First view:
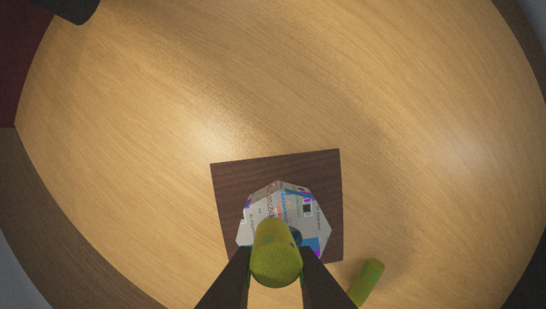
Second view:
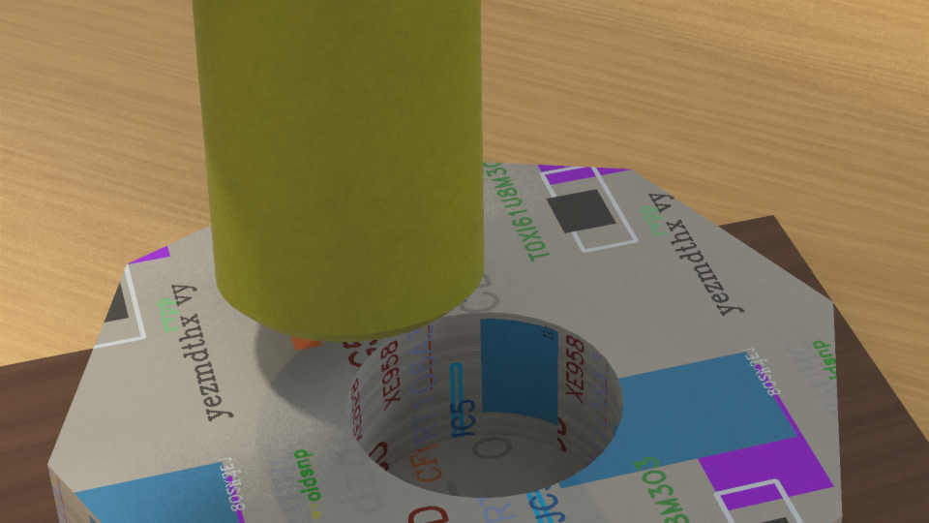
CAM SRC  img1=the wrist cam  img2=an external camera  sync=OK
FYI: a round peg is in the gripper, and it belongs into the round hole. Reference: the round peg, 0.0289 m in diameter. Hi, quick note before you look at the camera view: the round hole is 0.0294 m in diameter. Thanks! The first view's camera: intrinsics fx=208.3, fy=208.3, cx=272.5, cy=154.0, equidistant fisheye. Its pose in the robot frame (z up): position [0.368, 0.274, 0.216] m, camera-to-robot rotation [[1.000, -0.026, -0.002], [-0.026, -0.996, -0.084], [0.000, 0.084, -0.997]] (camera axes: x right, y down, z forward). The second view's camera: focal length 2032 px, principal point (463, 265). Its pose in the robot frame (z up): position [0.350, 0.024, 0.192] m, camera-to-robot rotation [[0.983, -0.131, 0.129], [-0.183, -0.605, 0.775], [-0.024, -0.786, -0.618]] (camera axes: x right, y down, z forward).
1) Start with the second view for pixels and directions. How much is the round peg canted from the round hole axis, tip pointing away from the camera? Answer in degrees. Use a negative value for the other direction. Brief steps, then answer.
Tip at (351, 284)
30 mm back along its center line: (338, 22)
If it were straight, that would be at (333, 46)
The difference has a component of 27.8 px away from the camera
At about 5.29 px/mm, that's 27.8 / 5.29 = 5.3 mm
Its rear end leans asin(5.3 / 30) = 10° that way, so its tip points toward the camera
Final answer: -10
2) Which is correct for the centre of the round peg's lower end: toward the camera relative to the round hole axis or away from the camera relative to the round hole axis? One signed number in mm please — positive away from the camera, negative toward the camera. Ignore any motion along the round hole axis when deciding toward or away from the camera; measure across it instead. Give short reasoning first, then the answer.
The second view: tip at (351, 284), round hole at (485, 400)
The first view: tip at (272, 233), round hole at (286, 240)
Let g be the gap along the axis, d the offset away from the second view's camera, and s the offset to the right in the second view
s ≈ -13.7 mm
In the second view it looks 12.8 mm out along the axis: 0.74 g + 0.67 d + 0.03 s = 12.8
In the first view it looks -7.6 mm out along the axis: 0.48 g - 0.85 d + 0.21 s = -7.6
Solving: g = 8.5 mm, d = 10.3 mm
Final answer: 10.3
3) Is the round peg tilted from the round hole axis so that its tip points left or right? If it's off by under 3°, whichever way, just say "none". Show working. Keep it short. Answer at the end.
Tip at (351, 284)
30 mm back along its center line: (338, 22)
If it were straight, that would be at (333, 46)
The difference has a component of 4.4 px right
At about 10.03 px/mm, that's 4.4 / 10.03 = 0.4 mm
Its rear end leans asin(0.4 / 30) = 1° that way, so its tip points left
Final answer: none
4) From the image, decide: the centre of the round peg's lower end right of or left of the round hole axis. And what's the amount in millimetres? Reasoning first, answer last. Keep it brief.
Tip at (351, 284), round hole at (485, 400)
Gap along the axis ≈ 8.4 mm
Pushed straight in, it lands at (355, 343)
Its miss has a component of 126.5 px left
Scale that way ≈ 9.22 px/mm
Offset = 126.5 / 9.22 = 13.7 mm
Final answer: left, 13.7 mm
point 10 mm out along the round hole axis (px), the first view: (287, 245)
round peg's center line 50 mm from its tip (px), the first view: (275, 255)
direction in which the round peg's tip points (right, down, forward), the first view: [-0.03, 0.09, 1.00]
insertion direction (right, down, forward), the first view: [0.00, -0.08, 1.00]
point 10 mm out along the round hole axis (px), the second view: (483, 328)
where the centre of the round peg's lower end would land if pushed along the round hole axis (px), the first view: (272, 229)
